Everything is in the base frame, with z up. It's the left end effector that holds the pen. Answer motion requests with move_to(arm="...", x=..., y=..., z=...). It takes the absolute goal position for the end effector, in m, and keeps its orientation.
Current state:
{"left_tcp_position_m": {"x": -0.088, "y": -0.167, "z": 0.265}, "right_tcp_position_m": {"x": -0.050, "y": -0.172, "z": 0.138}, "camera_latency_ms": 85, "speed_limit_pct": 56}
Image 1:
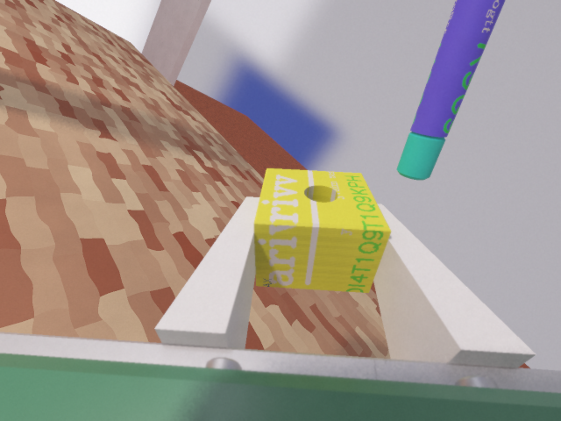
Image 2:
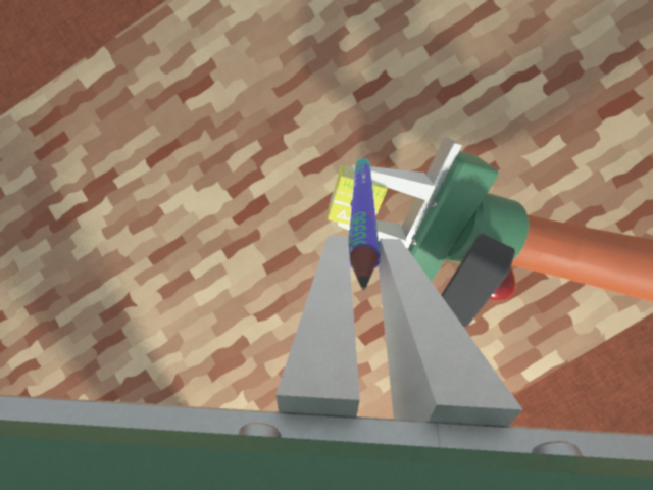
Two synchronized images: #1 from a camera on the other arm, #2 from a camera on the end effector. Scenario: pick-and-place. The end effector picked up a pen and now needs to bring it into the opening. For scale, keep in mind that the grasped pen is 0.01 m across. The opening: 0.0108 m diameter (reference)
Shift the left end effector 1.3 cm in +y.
move_to(arm="left", x=-0.088, y=-0.154, z=0.265)
